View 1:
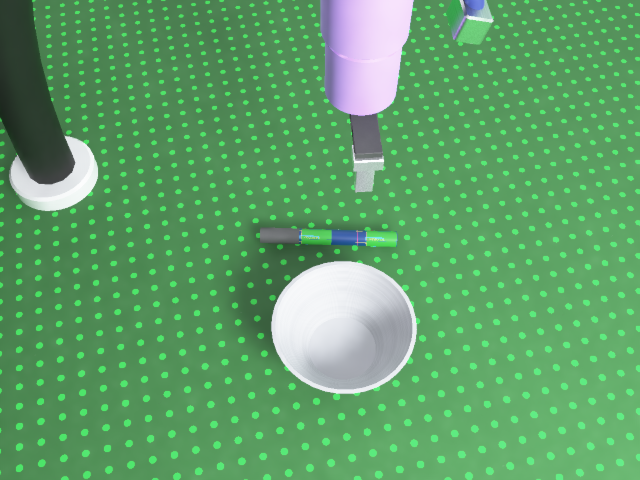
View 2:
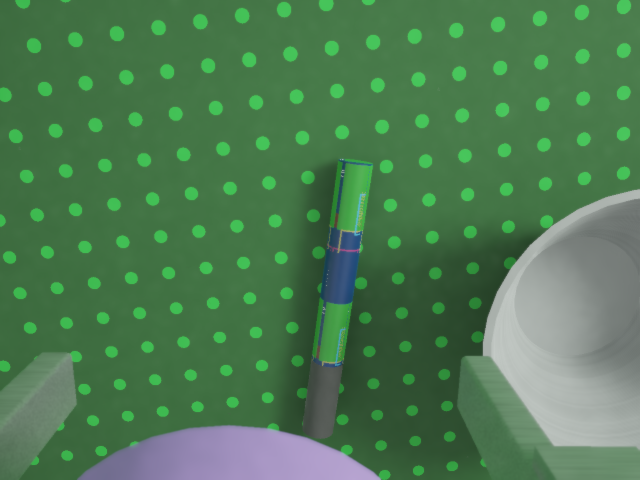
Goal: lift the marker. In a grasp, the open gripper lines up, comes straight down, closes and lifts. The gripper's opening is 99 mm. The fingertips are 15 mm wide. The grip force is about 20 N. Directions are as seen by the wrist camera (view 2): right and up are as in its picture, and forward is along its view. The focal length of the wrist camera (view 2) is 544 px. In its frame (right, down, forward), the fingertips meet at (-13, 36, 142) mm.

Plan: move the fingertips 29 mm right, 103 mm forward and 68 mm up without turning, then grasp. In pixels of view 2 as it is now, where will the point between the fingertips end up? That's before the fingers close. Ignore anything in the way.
(354, 168)

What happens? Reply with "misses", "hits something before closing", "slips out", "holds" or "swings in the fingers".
slips out
